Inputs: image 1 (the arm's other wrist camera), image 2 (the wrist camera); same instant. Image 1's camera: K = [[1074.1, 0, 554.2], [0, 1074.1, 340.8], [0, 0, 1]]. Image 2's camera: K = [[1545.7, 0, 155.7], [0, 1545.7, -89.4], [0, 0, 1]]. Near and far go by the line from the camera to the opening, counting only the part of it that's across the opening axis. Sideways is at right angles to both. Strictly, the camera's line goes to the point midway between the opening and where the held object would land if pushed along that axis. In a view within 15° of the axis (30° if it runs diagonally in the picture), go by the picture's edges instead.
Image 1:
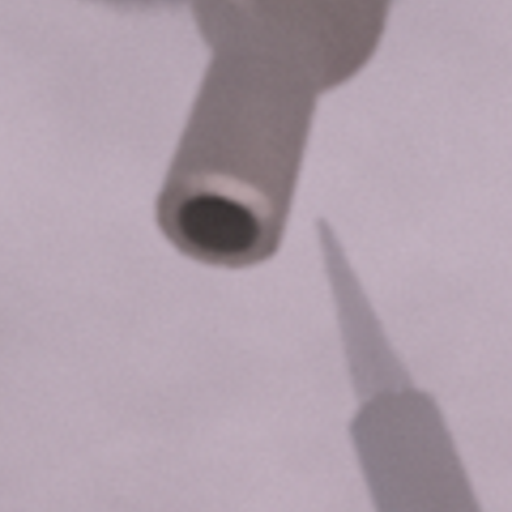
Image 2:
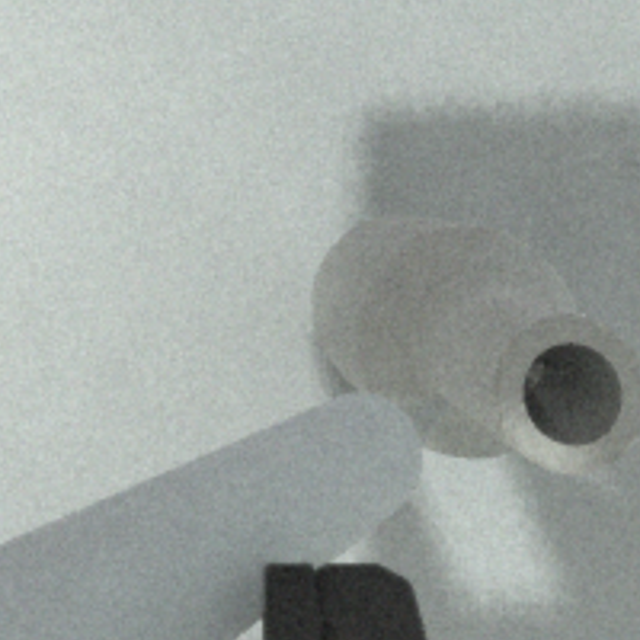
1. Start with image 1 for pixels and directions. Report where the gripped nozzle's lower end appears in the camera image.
[321, 221]

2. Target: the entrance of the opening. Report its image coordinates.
[218, 225]

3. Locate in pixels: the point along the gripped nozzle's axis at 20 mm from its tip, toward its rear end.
[373, 363]

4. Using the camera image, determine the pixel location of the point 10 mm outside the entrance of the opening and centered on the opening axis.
[196, 295]

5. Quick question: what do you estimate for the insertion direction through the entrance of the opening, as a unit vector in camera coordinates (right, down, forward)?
[0.00, -0.74, 0.67]

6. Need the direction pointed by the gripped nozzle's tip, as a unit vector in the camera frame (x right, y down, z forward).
[-0.37, -0.70, 0.62]

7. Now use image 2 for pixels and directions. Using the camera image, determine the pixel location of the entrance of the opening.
[572, 394]

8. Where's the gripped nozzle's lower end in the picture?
[443, 405]

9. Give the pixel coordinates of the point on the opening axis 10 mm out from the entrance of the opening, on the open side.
[607, 412]

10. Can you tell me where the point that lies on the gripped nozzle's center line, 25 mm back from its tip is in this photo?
[370, 449]

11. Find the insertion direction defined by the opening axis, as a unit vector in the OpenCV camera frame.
[0.00, 0.17, 0.99]

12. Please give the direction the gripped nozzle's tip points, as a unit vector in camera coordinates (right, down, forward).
[0.37, 0.17, 0.91]

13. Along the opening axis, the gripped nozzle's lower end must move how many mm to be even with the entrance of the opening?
0 mm

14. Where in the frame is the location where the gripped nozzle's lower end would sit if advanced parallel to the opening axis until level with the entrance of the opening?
[443, 404]

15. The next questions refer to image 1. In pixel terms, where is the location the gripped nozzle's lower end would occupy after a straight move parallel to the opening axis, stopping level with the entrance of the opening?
[322, 219]

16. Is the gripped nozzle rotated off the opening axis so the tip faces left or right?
left

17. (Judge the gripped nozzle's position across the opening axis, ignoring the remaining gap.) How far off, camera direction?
5 mm too close to the camera.

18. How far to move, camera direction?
5 mm away from the camera.
